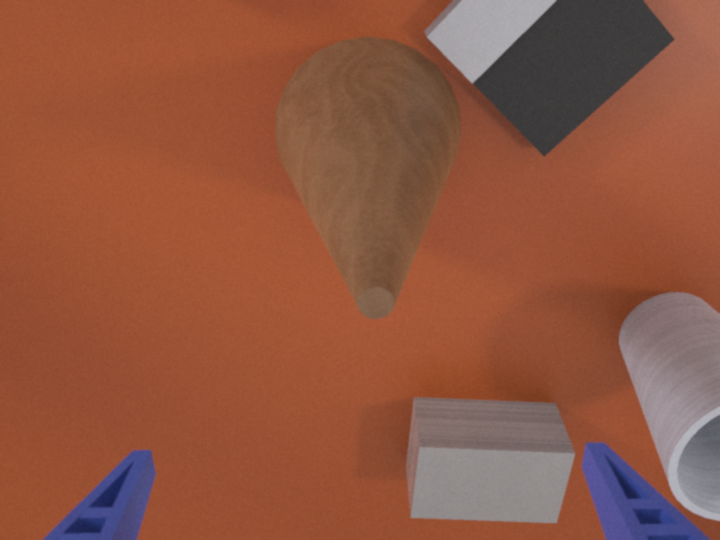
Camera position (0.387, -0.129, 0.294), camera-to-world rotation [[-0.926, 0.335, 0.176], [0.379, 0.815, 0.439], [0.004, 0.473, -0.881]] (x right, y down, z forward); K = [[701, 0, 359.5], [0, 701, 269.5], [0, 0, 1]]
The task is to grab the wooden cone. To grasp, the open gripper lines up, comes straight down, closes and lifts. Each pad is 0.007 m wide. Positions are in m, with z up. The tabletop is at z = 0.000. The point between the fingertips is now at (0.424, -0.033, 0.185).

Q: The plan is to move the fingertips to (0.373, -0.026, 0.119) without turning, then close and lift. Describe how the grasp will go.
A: A finger hits the wooden cone on the way in.

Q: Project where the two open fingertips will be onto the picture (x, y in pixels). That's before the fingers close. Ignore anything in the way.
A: (384, 259) and (701, 254)

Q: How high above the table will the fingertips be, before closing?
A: 0.119 m

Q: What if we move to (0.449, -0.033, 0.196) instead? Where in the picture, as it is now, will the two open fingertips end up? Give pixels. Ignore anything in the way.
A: (26, 539) and (473, 532)

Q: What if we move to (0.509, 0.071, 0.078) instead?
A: (166, 509) and (373, 505)

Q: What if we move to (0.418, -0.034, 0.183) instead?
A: (178, 442) and (608, 435)
